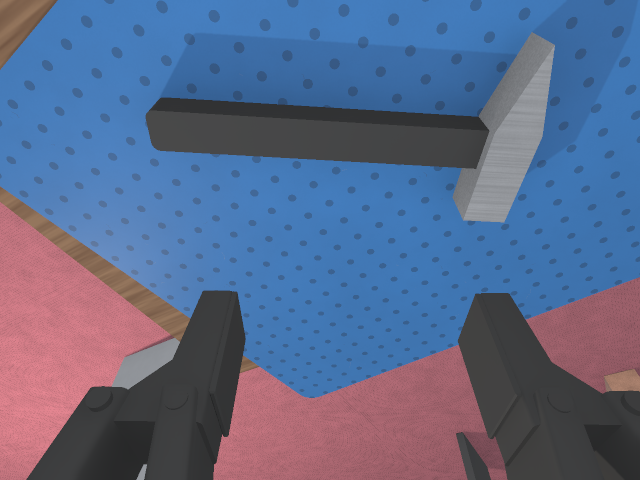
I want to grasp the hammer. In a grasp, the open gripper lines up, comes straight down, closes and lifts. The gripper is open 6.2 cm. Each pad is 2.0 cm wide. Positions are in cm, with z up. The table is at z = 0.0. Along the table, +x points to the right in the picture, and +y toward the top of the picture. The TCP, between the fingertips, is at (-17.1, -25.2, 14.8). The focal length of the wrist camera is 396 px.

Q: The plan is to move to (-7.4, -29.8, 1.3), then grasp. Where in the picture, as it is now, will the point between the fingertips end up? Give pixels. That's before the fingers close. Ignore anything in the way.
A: (494, 193)

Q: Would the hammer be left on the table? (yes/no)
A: no
